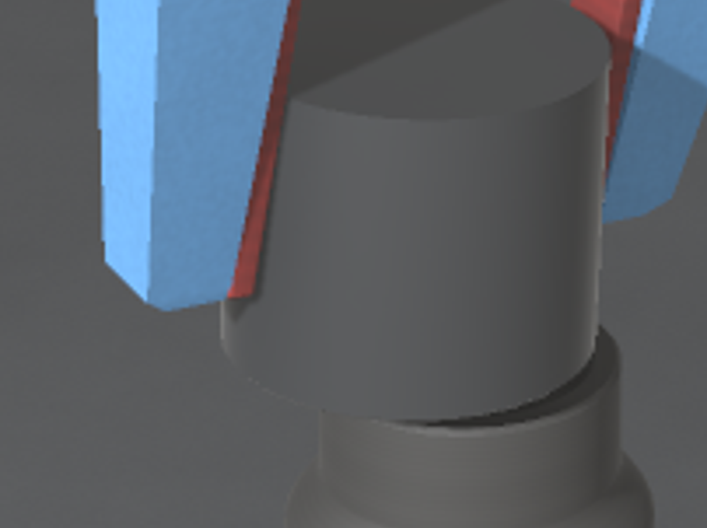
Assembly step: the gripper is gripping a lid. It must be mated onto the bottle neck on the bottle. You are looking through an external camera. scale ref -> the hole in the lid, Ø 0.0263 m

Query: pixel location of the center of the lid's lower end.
[409, 335]

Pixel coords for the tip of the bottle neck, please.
[470, 356]

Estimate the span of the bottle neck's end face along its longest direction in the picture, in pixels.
292

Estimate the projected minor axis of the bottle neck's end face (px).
139

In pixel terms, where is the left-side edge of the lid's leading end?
[221, 333]

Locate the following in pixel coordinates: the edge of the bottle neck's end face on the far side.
[469, 289]

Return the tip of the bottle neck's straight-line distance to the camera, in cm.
32.4 cm

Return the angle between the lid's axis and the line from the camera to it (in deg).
63.2

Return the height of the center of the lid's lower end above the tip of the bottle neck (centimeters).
0.4

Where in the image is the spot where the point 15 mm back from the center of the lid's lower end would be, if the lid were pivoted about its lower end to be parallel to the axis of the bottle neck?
[408, 166]

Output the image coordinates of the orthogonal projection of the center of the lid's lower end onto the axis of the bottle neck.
[470, 316]

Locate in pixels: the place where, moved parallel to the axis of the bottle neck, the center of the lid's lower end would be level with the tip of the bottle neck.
[409, 375]

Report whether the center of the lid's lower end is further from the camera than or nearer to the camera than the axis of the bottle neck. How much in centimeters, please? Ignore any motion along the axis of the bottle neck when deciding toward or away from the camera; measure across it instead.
0.3 cm nearer

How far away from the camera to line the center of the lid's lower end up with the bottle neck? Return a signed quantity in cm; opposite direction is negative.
0.3

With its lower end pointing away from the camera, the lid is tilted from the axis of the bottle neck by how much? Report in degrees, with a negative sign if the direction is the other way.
-1.5

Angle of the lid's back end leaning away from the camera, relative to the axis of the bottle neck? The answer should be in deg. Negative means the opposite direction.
1.5
